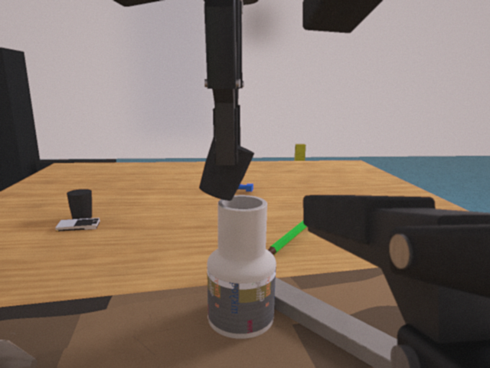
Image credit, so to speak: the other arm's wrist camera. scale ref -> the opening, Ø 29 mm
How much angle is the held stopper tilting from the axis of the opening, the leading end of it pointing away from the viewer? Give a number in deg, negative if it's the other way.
-4

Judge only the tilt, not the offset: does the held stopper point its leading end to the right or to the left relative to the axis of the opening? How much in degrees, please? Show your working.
Leading end at (215, 193)
20 mm back along its center line: (225, 166)
If it were straight, that would be at (215, 165)
The difference has a component of 10.3 px to the right
At about 1.47 px/mm, that's 10.3 / 1.47 = 7.0 mm
Its tail end leans asin(7.0 / 20) = 20° that way, so its leading end points to the left
Final answer: 20° left
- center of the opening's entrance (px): (242, 202)
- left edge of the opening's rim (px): (222, 202)
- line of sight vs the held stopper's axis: 77°
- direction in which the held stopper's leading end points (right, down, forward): [-0.36, 0.91, 0.17]
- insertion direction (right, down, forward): [-0.02, 0.96, 0.27]
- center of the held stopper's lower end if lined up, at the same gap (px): (242, 192)
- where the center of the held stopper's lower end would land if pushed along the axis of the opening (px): (215, 203)
